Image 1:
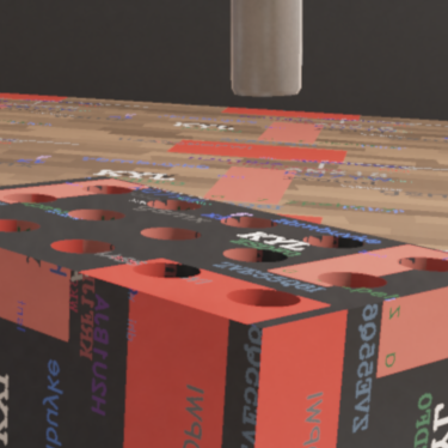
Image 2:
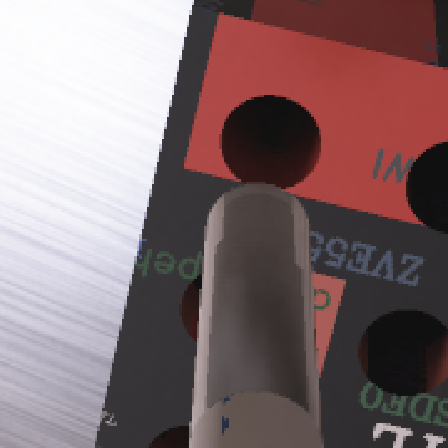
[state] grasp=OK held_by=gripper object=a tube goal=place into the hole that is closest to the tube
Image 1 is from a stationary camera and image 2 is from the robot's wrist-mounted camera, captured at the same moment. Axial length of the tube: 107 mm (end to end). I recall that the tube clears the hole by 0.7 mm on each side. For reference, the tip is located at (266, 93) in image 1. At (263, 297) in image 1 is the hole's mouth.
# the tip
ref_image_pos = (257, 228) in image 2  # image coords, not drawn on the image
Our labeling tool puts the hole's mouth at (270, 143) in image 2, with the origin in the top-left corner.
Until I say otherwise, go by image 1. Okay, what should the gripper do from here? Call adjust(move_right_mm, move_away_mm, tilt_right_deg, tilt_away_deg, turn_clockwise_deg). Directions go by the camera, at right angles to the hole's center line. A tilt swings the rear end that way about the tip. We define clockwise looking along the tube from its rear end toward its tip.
adjust(1.8, 2.3, 4, 0, 0)
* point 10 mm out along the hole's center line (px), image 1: (267, 241)
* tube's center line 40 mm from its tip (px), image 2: (256, 386)
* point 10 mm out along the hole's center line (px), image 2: (266, 171)
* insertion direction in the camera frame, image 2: [0.05, -0.43, 0.90]
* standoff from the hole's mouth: 35.3 mm
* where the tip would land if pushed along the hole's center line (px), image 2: (274, 121)
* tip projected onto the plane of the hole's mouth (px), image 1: (252, 300)
